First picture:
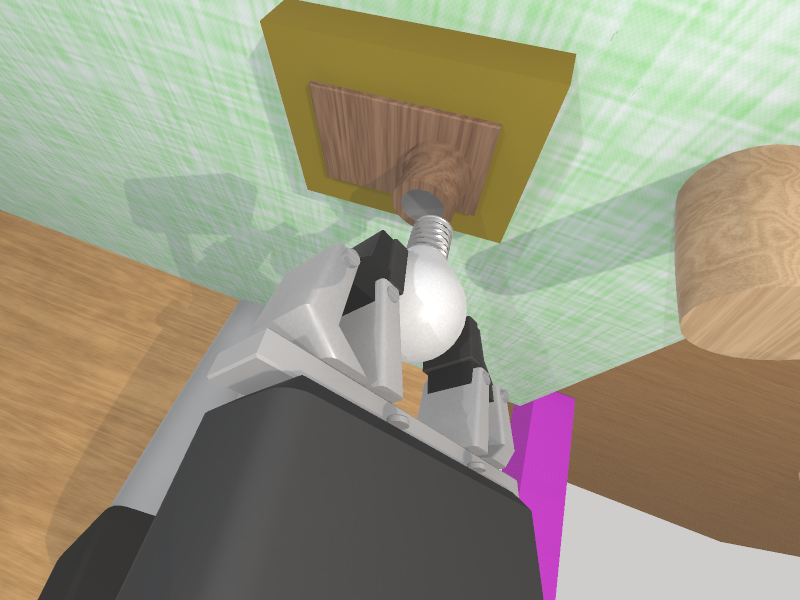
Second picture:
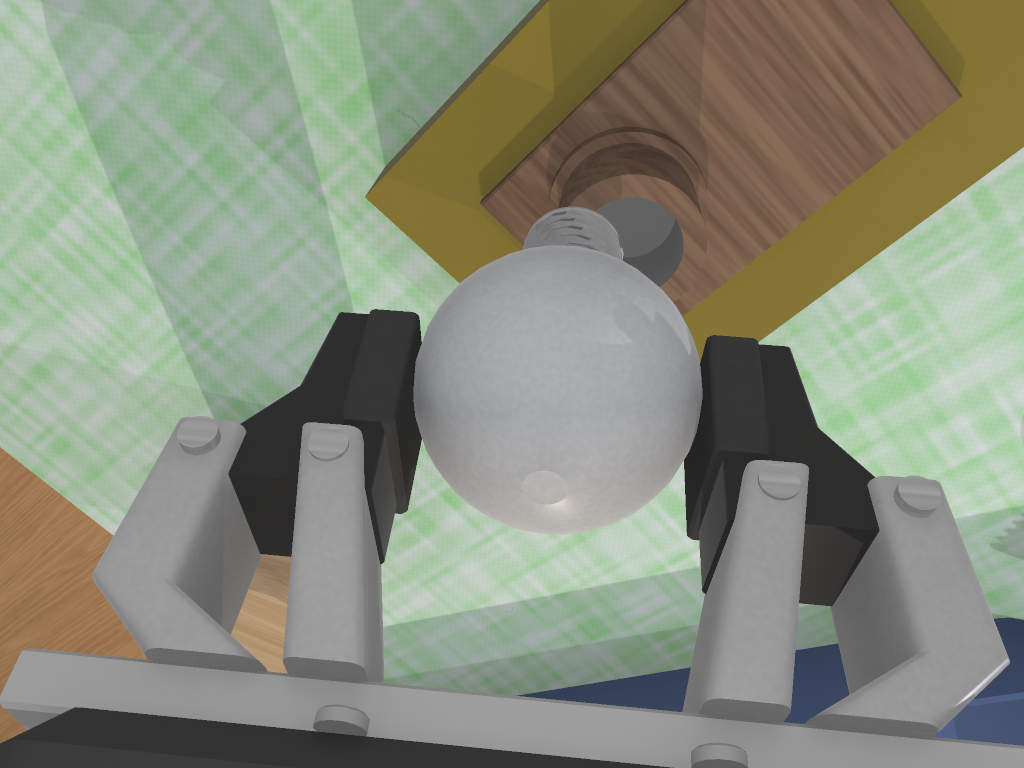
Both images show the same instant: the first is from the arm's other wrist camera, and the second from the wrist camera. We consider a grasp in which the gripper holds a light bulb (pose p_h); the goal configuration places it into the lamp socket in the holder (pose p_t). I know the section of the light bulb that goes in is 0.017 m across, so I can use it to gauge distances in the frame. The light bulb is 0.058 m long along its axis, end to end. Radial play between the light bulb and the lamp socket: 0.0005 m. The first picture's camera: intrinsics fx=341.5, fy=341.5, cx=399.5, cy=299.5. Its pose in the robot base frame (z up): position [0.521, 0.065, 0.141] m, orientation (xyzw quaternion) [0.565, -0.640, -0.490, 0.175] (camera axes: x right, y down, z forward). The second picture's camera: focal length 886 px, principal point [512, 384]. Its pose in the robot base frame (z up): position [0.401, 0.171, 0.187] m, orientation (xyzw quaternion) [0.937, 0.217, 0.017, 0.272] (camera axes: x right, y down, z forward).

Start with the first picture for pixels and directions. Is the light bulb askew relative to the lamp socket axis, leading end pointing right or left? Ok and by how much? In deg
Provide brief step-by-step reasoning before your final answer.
Leading end at [433, 229]
50 mm back along its center line: [404, 335]
If it were straight, that would be at [392, 334]
The difference has a component of 11.6 px right
At about 2.92 px/mm, that's 11.6 / 2.92 = 4.0 mm
Its back end leans asin(4.0 / 50) = 5° that way, so its leading end points left
Answer: 5° left

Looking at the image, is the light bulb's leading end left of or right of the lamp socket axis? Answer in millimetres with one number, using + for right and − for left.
7.5

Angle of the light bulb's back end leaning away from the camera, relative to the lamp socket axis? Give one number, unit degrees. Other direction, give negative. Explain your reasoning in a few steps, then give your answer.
If it were straight, the light bulb would be seen about 50° from end-on
It's seen about 46° from end-on
Its back end leans 50 - 46 = 4° towards the camera, so its leading end points away from the camera
Answer: -4

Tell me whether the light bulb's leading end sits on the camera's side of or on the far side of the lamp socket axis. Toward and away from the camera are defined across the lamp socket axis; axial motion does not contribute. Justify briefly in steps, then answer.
The first picture: leading end at [433, 229], lamp socket at [422, 207]
The second picture: leading end at [573, 249], lamp socket at [630, 248]
Let g be the gap along the axis, d the offset away from the first picture's camera, and s the offset to the right in the first picture
s ≈ 7.5 mm
In the first picture it looks 6.2 mm out along the axis: 0.73 g + 0.68 d - 0.02 s = 6.2
In the second picture it looks -0.6 mm out along the axis: 0.38 g - 0.82 d + 0.43 s = -0.6
Solving: g = 3.0 mm, d = 6.1 mm
Answer: far side

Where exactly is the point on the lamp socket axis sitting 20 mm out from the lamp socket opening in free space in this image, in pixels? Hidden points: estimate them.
[406, 244]

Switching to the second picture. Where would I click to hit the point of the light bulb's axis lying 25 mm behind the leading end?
[563, 331]

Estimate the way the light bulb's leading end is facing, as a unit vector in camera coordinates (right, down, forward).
[0.11, -0.60, 0.79]

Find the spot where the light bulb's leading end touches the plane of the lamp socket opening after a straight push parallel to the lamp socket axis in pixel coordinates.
[573, 243]

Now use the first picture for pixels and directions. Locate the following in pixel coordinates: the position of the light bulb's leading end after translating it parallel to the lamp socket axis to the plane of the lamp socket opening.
[435, 223]
